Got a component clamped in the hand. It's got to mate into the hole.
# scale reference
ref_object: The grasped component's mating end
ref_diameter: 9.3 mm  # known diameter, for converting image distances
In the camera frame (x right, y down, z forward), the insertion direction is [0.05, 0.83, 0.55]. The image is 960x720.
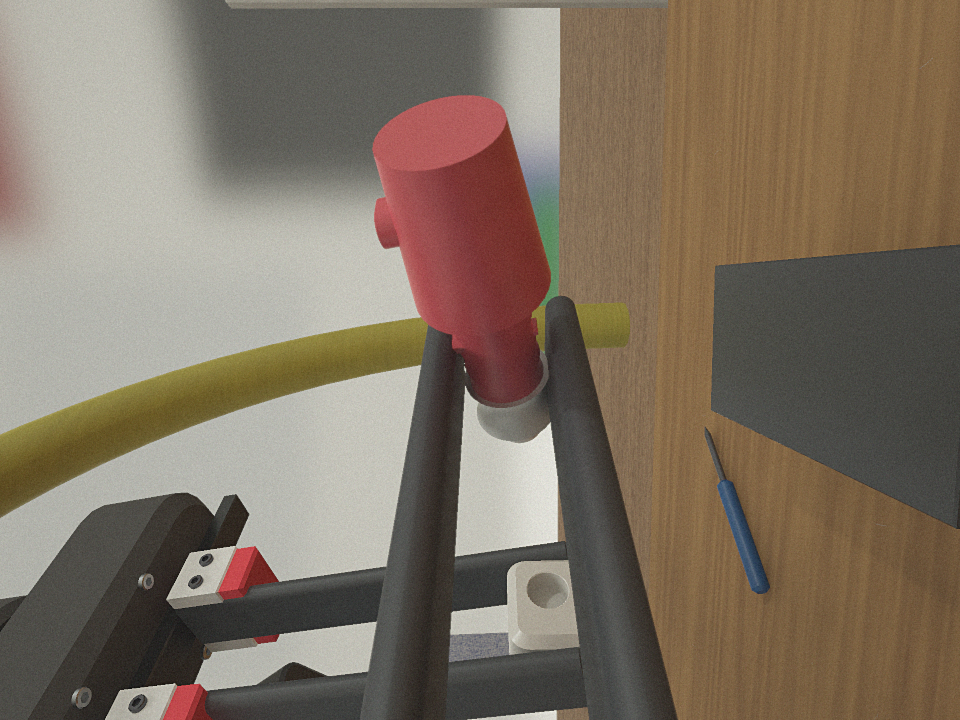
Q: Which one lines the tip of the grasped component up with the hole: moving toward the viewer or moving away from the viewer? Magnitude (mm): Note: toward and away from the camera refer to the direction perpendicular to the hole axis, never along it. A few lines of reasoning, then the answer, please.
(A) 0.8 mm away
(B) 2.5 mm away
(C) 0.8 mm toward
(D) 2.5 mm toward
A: Leading end at (521, 424), hole at (547, 589)
Gap along the axis ≈ 55.8 mm
Pushed straight in, it lands at (524, 591)
Its miss has a component of 2.8 px toward the viewer
Scale that way ≈ 3.38 px/mm
Offset = 2.8 / 3.38 = 0.8 mm
Answer: A
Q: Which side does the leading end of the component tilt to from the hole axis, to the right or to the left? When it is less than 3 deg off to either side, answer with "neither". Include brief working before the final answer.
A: Leading end at (521, 424)
50 mm back along its center line: (467, 233)
If it were straight, that would be at (516, 185)
The difference has a component of 44.6 px to the left
At about 6.52 px/mm, that's 44.6 / 6.52 = 6.8 mm
Its rear end leans asin(6.8 / 50) = 8° that way, so its leading end points to the right
Answer: right
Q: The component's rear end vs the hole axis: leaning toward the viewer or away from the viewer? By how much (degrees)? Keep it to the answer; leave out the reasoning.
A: toward, 16 deg
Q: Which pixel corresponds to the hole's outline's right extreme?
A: (568, 590)
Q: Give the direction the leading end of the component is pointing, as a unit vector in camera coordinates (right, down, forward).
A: [0.21, 0.64, 0.74]
